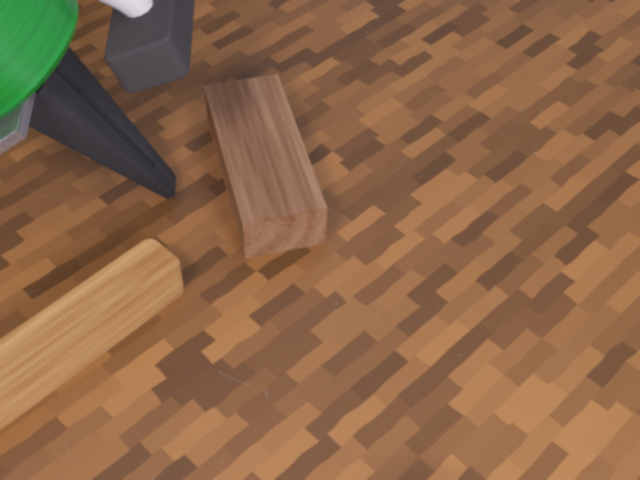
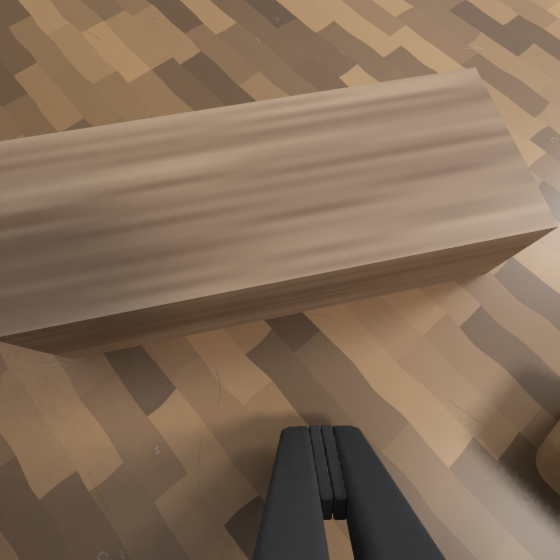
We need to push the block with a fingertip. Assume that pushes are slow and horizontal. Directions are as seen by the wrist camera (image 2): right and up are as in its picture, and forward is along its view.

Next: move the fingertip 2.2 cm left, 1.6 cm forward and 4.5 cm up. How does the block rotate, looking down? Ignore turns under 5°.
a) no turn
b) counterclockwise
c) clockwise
c

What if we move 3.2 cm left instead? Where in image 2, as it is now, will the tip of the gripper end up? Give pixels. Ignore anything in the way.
(180, 434)

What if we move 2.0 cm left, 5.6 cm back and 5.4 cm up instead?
(131, 18)
